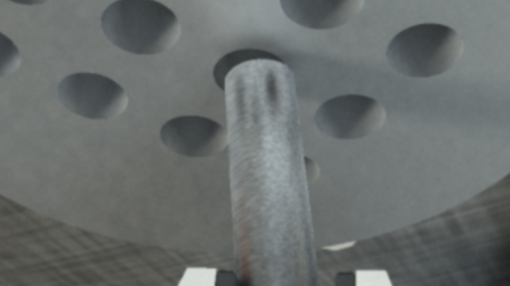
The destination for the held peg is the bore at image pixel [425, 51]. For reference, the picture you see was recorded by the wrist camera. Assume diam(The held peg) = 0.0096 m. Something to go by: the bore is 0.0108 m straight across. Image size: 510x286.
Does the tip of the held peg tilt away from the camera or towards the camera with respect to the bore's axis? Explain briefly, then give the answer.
If it were straight, the held peg would be seen about 49° from end-on
It's seen about 52° from end-on
Its back end leans 52 - 49 = 3° away from the camera, so its tip points towards the camera
Answer: towards
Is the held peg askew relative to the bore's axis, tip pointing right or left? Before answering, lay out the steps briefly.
Tip at [259, 81]
30 mm back along its center line: [277, 283]
If it were straight, that would be at [252, 277]
The difference has a component of 23.1 px right
At about 8.63 px/mm, that's 23.1 / 8.63 = 2.7 mm
Its back end leans asin(2.7 / 30) = 5° that way, so its tip points left
Answer: left
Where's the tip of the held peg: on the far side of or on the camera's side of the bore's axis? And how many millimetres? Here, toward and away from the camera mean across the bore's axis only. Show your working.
Tip at [259, 81], bore at [425, 51]
Gap along the axis ≈ 2.3 mm
Pushed straight in, it lands at [259, 69]
Its miss has a component of 7.9 px away from the camera
Scale that way ≈ 4.92 px/mm
Offset = 7.9 / 4.92 = 1.6 mm
Answer: far side, 1.6 mm
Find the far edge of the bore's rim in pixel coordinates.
[423, 77]
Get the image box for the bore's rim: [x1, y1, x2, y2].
[386, 23, 463, 77]
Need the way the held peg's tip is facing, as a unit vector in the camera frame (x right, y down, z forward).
[-0.11, -0.76, 0.64]
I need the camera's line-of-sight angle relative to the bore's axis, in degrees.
47°
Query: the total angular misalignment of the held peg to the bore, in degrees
6°
